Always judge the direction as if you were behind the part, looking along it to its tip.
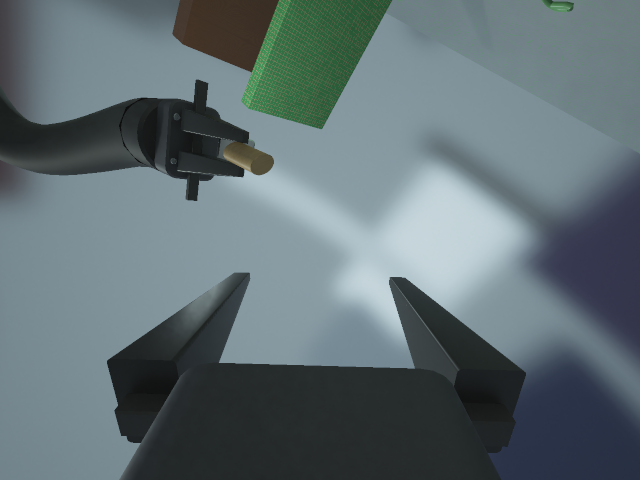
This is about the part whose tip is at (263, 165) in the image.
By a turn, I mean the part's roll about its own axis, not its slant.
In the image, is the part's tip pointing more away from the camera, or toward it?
Toward

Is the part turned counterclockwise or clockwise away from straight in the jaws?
Clockwise
